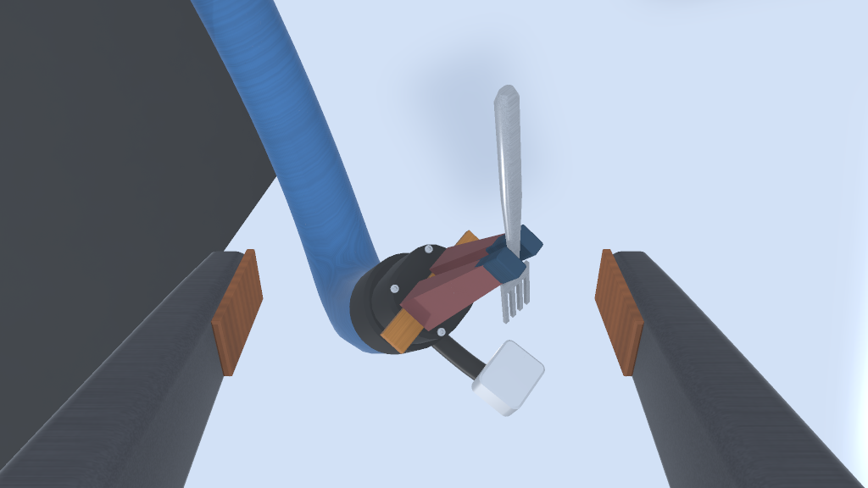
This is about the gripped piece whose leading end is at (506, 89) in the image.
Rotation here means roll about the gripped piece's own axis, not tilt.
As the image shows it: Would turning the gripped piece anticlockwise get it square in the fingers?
yes
